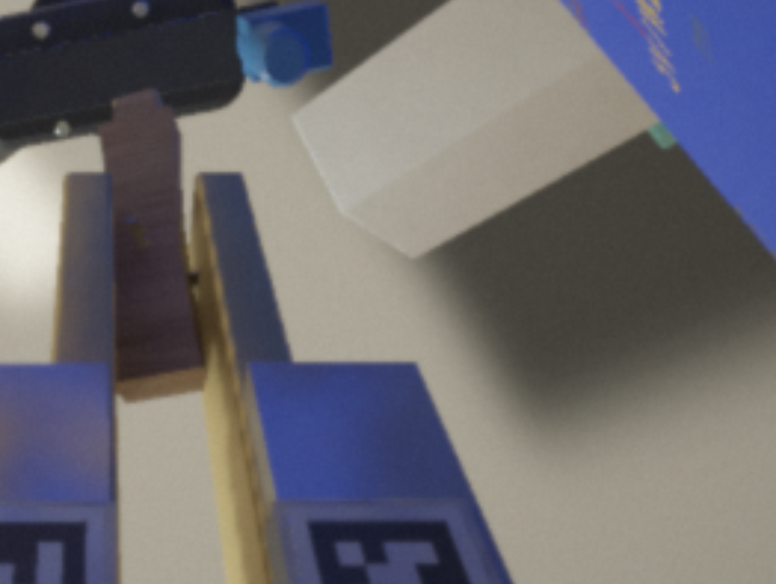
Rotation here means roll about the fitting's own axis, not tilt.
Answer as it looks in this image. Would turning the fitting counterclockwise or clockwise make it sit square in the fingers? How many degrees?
clockwise, 19 degrees
